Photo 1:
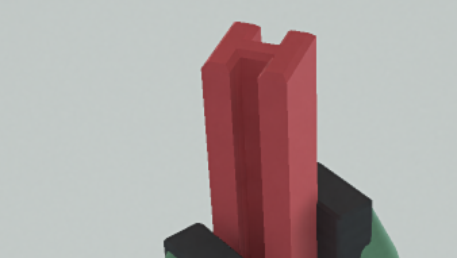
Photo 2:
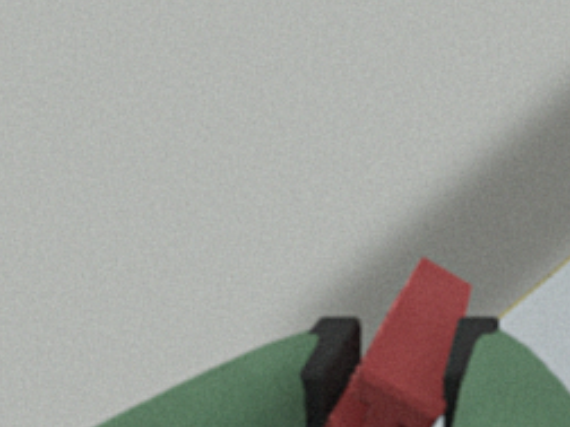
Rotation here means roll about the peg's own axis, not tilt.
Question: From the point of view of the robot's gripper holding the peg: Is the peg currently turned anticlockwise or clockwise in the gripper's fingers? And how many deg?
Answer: Clockwise, 32°

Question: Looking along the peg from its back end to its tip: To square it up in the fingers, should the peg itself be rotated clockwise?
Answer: No

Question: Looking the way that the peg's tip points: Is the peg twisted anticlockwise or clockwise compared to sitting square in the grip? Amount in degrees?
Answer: Clockwise, 32°

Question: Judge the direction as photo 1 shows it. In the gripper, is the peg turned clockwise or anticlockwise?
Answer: Anticlockwise
